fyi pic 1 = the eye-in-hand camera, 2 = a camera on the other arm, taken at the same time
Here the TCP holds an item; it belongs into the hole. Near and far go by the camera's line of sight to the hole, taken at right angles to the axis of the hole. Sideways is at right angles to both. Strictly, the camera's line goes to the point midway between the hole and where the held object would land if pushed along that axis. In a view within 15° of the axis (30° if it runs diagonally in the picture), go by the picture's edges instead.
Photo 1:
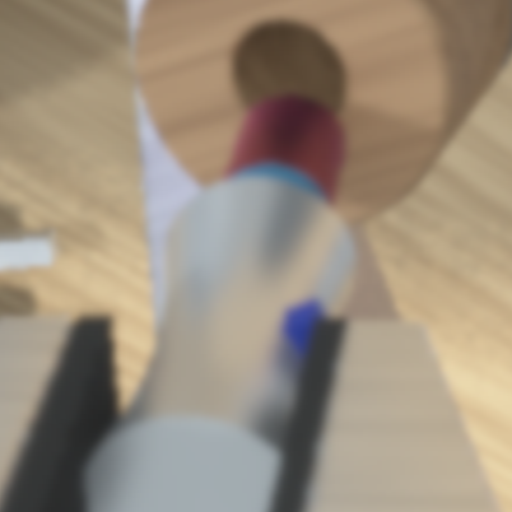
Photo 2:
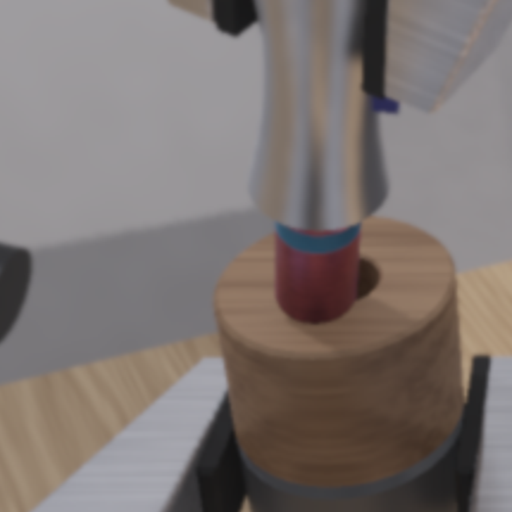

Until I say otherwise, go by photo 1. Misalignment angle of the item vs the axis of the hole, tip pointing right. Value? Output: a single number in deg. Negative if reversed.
-13
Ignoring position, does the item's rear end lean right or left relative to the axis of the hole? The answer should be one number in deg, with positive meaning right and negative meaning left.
+13
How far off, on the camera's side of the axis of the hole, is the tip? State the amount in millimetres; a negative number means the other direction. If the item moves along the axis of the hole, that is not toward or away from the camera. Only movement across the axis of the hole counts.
-2.4
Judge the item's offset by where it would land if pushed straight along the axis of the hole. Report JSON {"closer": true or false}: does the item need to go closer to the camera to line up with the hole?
{"closer": true}
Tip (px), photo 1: (293, 139)
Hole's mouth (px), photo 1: (288, 78)
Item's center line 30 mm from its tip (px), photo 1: (206, 454)
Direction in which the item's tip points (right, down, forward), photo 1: [0.01, -0.38, 0.92]
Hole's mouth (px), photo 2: (335, 278)
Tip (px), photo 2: (316, 295)
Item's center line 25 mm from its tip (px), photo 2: (323, 56)
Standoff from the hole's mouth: 0.8 mm
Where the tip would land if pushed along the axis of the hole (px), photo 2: (317, 303)
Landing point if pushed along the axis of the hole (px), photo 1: (298, 133)
